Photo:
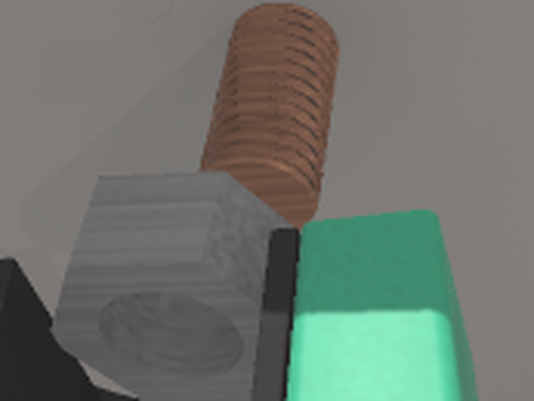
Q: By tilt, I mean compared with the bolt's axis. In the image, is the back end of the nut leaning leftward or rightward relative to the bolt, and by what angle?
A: Leftward, 2°
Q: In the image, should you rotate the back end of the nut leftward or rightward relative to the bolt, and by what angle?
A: Rightward, 2°
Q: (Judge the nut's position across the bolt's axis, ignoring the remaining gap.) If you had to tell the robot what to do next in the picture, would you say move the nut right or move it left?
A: I'd say move it right.
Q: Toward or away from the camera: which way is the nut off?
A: Toward the camera
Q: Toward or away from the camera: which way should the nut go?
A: Away from the camera
